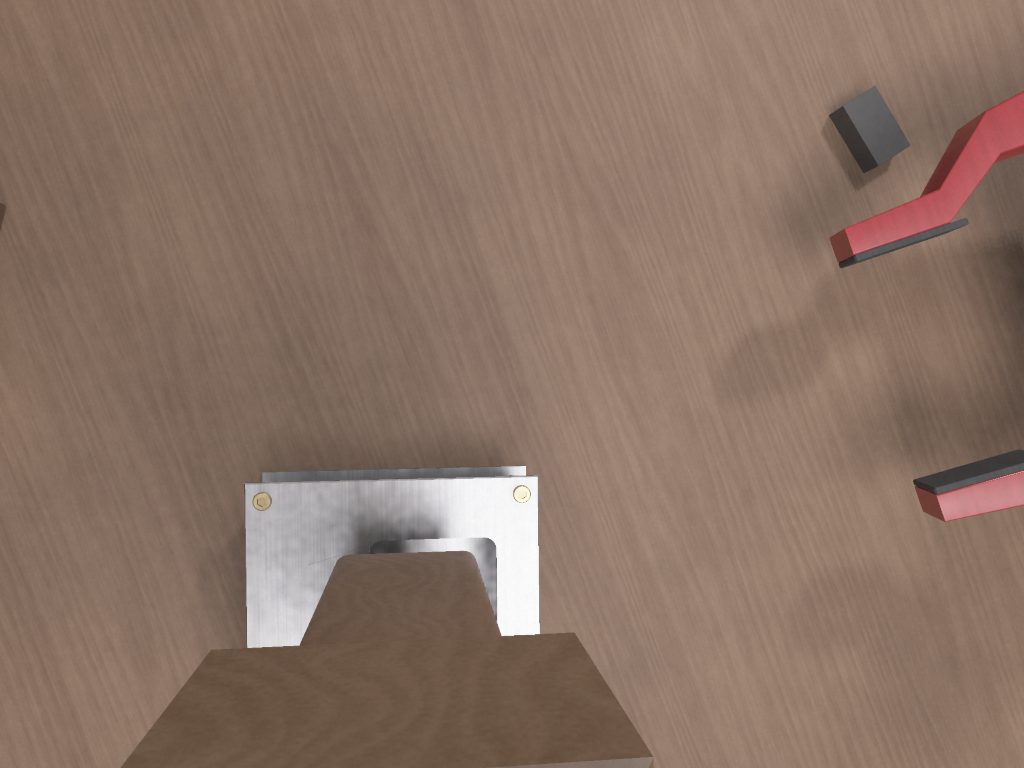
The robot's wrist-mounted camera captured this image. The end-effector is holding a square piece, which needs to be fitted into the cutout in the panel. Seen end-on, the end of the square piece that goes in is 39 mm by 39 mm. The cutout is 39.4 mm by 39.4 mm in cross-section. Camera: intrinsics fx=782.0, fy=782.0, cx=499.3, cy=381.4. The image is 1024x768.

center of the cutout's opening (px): [434, 602]
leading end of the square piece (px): [407, 623]
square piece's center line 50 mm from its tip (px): [404, 694]
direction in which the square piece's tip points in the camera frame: [-0.11, 0.00, 0.99]
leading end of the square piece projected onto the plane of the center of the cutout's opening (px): [408, 598]

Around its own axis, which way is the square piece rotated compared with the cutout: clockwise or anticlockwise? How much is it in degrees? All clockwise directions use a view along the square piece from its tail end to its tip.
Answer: 0°

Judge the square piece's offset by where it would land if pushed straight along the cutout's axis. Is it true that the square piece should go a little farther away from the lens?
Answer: Yes

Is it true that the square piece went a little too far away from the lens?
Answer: No

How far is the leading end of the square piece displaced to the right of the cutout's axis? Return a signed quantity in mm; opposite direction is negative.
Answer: -8.0

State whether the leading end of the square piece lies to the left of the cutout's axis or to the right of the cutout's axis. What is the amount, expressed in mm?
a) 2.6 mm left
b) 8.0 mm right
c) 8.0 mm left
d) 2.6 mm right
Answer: c
